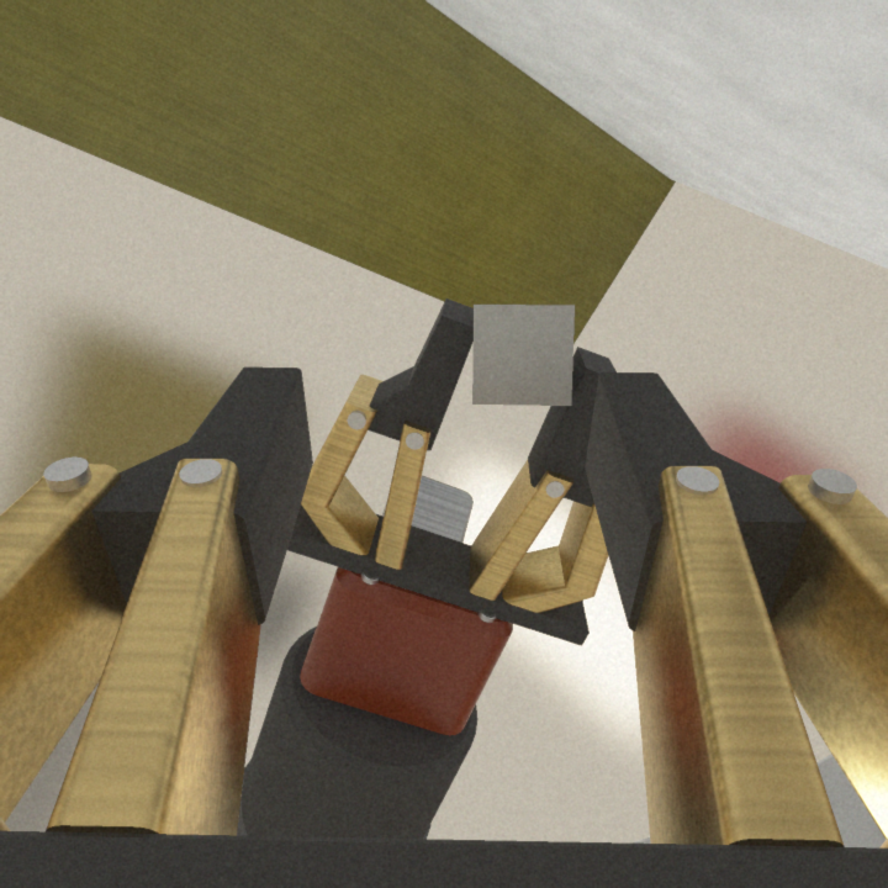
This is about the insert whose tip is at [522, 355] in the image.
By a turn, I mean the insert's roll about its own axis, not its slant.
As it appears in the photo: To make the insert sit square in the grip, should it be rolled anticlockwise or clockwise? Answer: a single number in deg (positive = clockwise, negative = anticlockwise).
+19
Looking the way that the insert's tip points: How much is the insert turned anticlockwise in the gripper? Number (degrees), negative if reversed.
-19
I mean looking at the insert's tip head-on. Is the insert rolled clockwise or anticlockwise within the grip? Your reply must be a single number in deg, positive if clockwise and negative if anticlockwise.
-19
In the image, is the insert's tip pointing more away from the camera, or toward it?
Toward
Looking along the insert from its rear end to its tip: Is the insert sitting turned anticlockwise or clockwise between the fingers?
Clockwise
